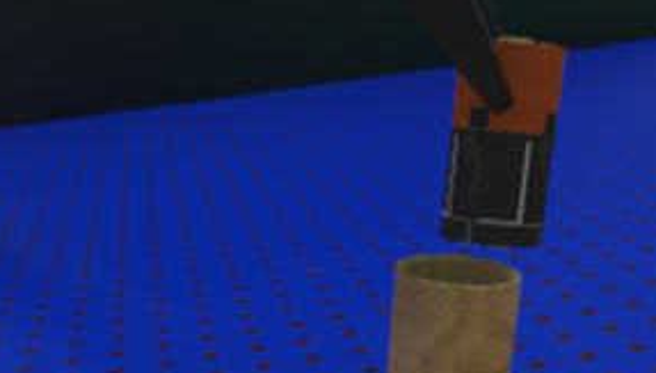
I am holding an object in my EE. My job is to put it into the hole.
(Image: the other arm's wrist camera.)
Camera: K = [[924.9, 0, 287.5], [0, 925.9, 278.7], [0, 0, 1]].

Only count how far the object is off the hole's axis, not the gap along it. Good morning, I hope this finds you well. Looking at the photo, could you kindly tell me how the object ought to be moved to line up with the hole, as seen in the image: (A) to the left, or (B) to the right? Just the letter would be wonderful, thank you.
A

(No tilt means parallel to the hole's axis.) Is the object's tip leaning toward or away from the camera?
It's leaning toward the camera.

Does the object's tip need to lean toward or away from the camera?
It needs to lean away from the camera.

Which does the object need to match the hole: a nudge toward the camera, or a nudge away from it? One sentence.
It needs a nudge toward the camera.

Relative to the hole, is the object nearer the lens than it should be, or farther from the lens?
Farther
